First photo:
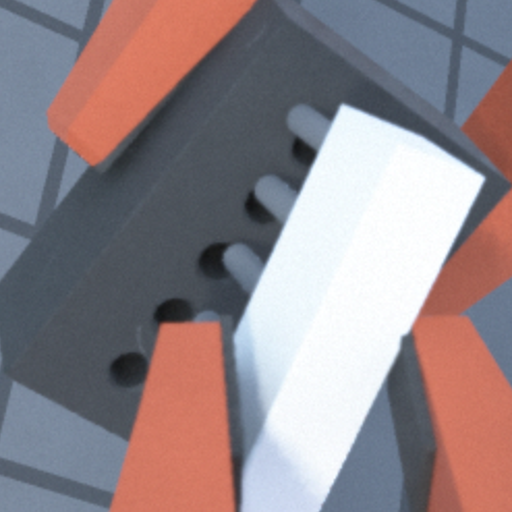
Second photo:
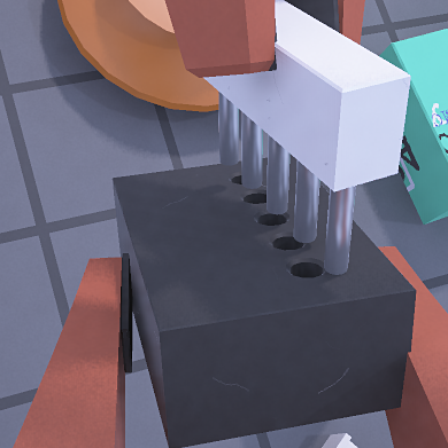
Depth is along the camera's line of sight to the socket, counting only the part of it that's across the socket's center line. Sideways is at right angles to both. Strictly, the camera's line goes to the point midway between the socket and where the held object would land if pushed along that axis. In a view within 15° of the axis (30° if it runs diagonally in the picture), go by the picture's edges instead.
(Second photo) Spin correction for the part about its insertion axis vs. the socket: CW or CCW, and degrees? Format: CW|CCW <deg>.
CW 12
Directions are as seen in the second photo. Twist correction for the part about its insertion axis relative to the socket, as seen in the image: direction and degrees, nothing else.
clockwise 12°
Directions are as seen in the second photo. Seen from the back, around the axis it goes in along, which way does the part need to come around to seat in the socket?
Clockwise
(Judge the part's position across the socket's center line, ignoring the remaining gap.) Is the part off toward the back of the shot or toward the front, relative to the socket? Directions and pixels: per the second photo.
Toward the front
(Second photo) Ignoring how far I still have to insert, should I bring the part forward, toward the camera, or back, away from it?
I should bring it back.
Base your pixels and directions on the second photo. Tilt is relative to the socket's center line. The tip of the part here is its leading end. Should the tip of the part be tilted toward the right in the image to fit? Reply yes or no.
yes
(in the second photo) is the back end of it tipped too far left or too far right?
right
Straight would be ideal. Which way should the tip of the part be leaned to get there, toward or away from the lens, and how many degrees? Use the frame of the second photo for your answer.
Toward the lens, 8°
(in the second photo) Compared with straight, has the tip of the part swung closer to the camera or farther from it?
farther
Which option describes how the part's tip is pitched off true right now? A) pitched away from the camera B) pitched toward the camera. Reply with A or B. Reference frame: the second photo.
A
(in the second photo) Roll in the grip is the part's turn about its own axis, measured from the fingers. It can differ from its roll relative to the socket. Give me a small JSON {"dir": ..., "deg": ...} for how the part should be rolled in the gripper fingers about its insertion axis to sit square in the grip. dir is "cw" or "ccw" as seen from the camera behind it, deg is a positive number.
{"dir": "ccw", "deg": 26}
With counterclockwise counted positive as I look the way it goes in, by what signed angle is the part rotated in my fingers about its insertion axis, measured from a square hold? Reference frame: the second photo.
-26°
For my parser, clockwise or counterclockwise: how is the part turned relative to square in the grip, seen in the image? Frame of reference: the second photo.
clockwise
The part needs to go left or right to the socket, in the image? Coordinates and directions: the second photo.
Left
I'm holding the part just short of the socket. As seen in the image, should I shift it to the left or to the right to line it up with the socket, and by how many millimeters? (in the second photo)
To the left, 0.8 mm
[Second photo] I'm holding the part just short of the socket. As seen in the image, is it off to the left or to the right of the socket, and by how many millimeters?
To the right, 0.8 mm
